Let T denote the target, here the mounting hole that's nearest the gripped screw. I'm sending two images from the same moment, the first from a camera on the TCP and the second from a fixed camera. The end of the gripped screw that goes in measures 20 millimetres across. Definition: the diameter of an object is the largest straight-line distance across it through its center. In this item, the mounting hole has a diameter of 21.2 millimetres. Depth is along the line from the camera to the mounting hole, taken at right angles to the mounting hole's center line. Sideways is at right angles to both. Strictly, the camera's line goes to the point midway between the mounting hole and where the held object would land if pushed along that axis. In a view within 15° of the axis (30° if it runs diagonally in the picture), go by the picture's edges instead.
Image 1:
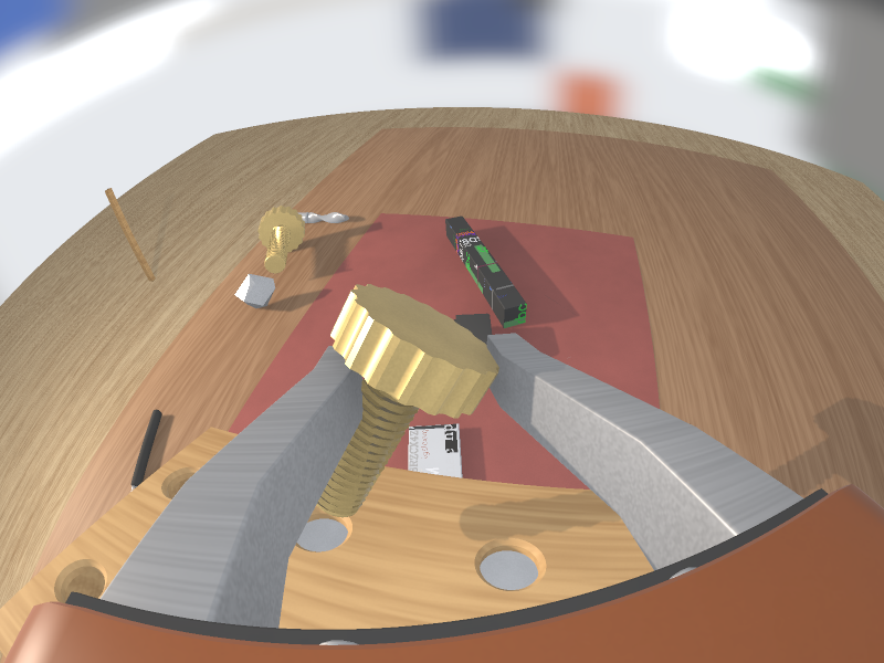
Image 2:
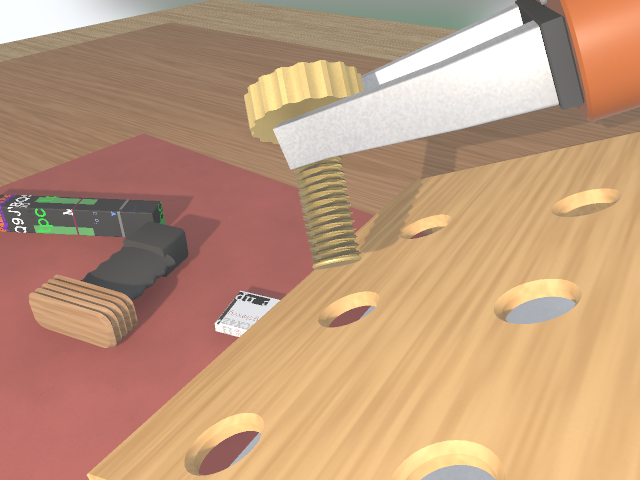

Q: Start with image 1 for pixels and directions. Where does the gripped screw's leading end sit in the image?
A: [334, 497]

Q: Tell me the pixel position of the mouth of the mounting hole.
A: [320, 528]

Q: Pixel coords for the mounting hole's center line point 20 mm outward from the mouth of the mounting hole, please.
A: [311, 489]

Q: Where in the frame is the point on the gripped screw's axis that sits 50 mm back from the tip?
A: [393, 388]

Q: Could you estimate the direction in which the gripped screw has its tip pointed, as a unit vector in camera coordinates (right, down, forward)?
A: [-0.48, 0.84, 0.25]

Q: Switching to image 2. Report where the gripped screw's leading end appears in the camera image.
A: [337, 264]

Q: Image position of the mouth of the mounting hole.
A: [348, 308]

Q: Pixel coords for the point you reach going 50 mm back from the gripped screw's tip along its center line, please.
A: [313, 141]

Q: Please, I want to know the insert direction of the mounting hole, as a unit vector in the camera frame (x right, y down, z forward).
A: [0.38, 0.88, 0.28]

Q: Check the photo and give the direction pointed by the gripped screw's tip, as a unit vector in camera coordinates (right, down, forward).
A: [0.19, 0.97, -0.15]

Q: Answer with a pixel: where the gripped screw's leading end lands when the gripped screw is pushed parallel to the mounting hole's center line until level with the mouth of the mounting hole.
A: [352, 299]

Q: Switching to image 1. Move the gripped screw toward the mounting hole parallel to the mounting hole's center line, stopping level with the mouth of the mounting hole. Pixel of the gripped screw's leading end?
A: [339, 527]

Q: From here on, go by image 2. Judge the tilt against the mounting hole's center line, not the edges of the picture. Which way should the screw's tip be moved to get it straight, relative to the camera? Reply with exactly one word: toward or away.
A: away

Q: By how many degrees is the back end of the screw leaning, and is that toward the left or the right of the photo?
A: 12°, toward the right.

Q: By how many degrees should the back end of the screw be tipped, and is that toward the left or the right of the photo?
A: 12°, toward the left.

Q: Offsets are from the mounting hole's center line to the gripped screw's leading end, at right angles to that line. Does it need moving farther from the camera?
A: No.

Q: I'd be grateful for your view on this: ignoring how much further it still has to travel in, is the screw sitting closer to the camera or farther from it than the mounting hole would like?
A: farther
